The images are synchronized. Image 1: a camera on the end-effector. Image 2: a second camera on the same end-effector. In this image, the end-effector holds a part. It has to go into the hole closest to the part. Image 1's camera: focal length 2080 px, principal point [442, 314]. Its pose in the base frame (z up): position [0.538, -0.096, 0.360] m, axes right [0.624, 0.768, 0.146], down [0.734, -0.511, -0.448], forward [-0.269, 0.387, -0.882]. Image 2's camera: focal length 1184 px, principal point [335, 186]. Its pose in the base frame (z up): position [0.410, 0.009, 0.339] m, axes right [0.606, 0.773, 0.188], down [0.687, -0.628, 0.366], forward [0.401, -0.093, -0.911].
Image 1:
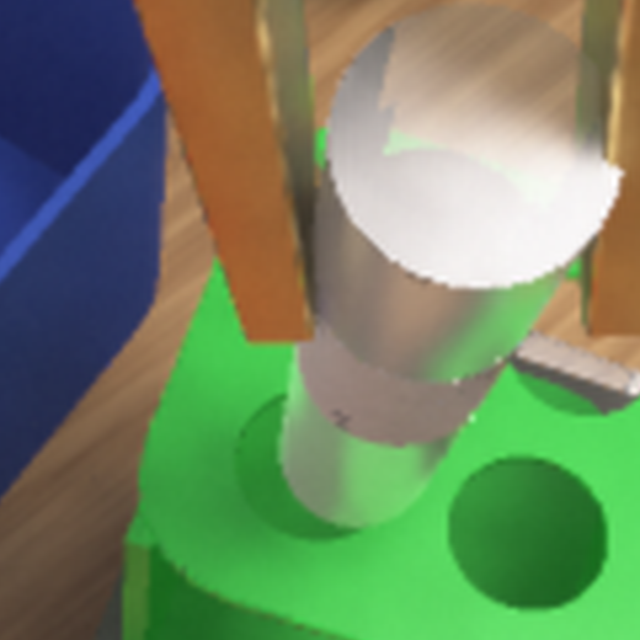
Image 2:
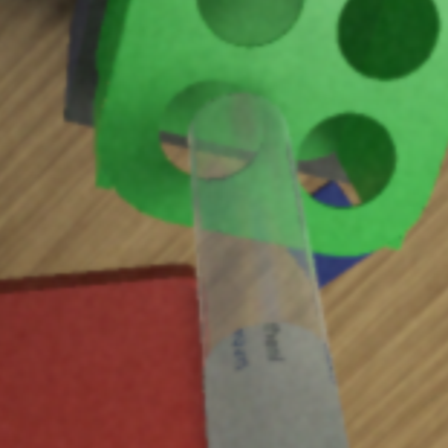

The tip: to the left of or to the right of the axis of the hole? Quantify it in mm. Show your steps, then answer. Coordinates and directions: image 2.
Tip at [238, 132], hole at [212, 131]
Gap along the axis ≈ 3.0 mm
Pushed straight in, it lands at [236, 127]
Its miss has a component of 23.6 px right
Scale that way ≈ 5.54 px/mm
Offset = 23.6 / 5.54 = 4.3 mm
Answer: Right, 4.3 mm
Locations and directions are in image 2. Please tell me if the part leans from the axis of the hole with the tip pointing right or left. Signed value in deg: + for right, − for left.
6
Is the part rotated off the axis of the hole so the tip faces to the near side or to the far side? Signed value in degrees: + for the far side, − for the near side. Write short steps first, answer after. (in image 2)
If it were straight, the part would be seen about 20° from end-on
It's seen about 34° from end-on
Its back end leans 34 - 20 = 14° to the far side, so its tip points to the near side
Answer: -14
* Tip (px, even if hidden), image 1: [357, 451]
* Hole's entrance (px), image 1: [317, 463]
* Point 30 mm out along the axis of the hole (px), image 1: [344, 352]
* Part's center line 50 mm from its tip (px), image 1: [389, 367]
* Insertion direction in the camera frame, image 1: [-0.15, 0.45, 0.88]
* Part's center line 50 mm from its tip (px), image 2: [262, 322]
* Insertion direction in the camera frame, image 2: [-0.19, -0.37, 0.91]
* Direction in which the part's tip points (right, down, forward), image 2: [-0.14, -0.58, 0.80]
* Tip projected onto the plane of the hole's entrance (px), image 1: [354, 461]
